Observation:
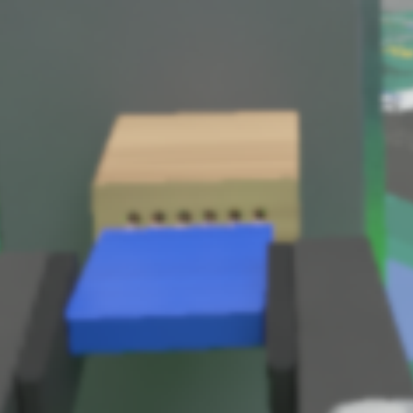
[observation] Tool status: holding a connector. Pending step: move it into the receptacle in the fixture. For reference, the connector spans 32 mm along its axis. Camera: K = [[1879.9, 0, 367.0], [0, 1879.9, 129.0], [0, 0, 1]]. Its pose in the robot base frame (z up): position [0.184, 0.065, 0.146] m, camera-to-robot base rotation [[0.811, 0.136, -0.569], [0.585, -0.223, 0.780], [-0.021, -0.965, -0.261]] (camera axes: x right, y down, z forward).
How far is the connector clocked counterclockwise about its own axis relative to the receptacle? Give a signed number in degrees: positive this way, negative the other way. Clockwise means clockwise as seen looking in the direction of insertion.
1
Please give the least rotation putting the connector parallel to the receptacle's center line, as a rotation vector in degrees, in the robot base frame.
[2, 2, 1]
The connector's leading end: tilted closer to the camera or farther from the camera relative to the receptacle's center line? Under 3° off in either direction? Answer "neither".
neither
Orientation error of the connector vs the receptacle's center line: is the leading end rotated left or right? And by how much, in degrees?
1° right
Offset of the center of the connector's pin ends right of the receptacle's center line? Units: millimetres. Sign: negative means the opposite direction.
-0.2
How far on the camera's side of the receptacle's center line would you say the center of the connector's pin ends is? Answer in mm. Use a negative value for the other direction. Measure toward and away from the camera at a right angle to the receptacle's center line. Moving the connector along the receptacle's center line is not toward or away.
0.0
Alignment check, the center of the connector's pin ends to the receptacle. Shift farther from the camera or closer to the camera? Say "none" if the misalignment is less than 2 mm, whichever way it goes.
none
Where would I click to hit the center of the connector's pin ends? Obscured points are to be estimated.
[193, 227]
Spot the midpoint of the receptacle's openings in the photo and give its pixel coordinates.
[196, 217]
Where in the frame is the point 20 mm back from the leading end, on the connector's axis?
[177, 287]
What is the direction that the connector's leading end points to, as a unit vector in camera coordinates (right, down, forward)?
[-0.02, -0.22, 0.98]
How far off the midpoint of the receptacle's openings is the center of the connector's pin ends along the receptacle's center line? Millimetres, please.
3.3 mm
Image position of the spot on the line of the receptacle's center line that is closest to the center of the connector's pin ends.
[194, 227]
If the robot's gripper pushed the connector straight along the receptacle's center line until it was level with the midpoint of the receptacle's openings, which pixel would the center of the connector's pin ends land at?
[195, 217]
